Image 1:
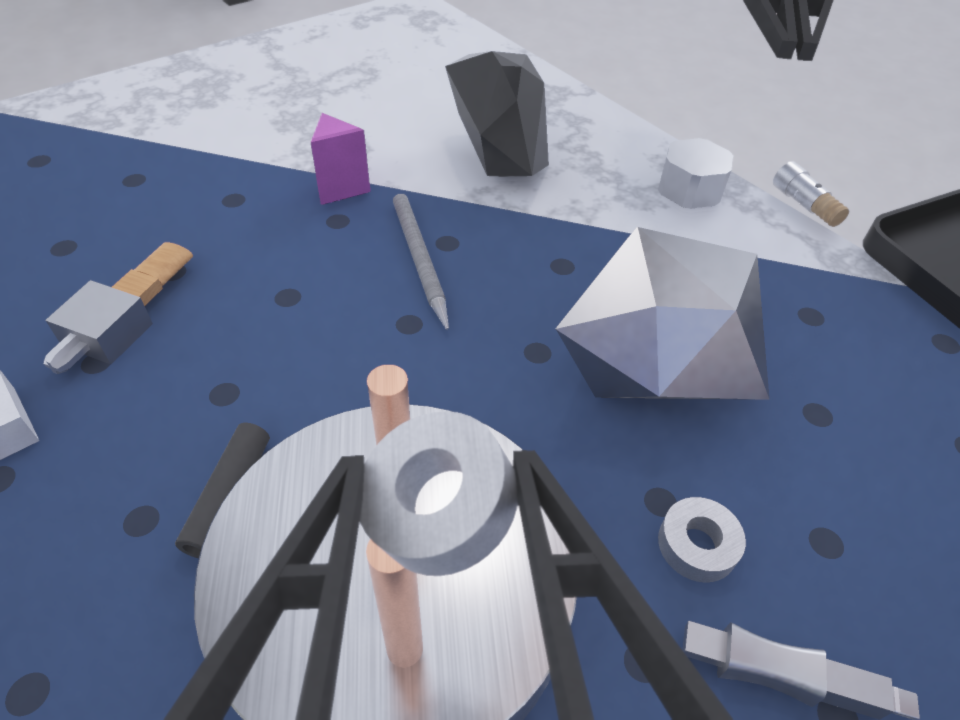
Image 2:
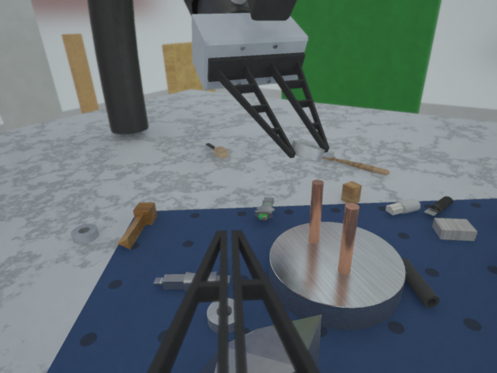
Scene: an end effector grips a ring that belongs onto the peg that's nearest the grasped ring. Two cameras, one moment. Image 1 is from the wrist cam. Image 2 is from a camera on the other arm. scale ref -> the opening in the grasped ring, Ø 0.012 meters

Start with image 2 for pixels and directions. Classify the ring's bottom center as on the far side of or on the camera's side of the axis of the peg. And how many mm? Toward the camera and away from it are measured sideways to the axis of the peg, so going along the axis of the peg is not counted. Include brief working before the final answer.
Image 2: bottom at (305, 155), peg at (317, 182)
Image 1: bottom at (447, 502), peg at (390, 549)
Let g be the gap along the axis, d the offset away from image 2's camera, and s the offset to the right in image 2
s ≈ -11.6 mm
In image 2 it looks 20.5 mm out along the axis: 0.9 g + 0.43 d + 0.01 s = 20.5
In image 1 it looks 6.2 mm out along the axis: 0.44 g - 0.69 d + 0.58 s = 6.2
Solving: g = 24.4 mm, d = -3.2 mm
So: Camera's side, 3.2 mm

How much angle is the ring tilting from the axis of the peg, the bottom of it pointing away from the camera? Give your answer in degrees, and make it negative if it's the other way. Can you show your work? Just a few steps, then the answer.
If it were straight, the ring would be seen about 69° from end-on
It's seen about 82° from end-on
Its top leans 82 - 69 = 13° away from the camera, so its bottom points towards the camera
So: -13

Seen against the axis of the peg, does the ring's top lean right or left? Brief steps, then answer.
Bottom at (305, 155)
10 mm back along its center line: (309, 144)
If it were straight, that would be at (305, 144)
The difference has a component of 3.5 px right
At about 1.27 px/mm, that's 3.5 / 1.27 = 2.8 mm
Its top leans asin(2.8 / 10) = 16° that way, so its bottom points left
So: Right
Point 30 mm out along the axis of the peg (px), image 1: (379, 472)
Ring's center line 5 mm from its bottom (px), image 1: (436, 490)
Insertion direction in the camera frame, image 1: [-0.03, 0.65, 0.76]
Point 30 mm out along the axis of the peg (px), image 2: (320, 148)
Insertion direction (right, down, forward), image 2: [0.03, 0.90, 0.44]
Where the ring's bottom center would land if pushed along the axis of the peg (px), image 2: (303, 183)
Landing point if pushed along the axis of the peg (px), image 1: (447, 562)
